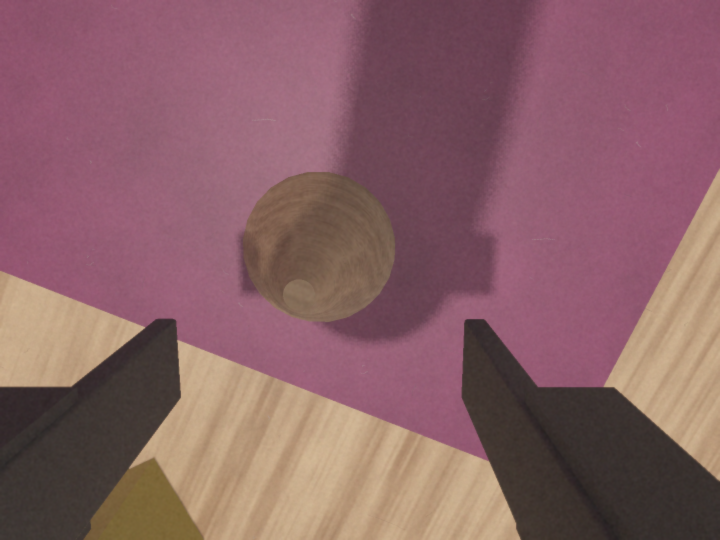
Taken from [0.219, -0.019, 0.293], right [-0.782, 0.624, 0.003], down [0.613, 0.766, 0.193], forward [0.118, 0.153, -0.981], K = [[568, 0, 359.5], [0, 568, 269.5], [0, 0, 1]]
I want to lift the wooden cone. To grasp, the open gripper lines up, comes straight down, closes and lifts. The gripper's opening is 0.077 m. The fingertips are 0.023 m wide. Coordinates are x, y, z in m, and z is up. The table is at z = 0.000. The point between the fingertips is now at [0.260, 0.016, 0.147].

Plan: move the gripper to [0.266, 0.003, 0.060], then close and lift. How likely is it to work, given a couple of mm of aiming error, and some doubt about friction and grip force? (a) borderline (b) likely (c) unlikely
b

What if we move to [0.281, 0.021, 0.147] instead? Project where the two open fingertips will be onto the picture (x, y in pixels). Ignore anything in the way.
[134, 416] and [412, 416]

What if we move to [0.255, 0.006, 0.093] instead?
[216, 276] and [430, 277]
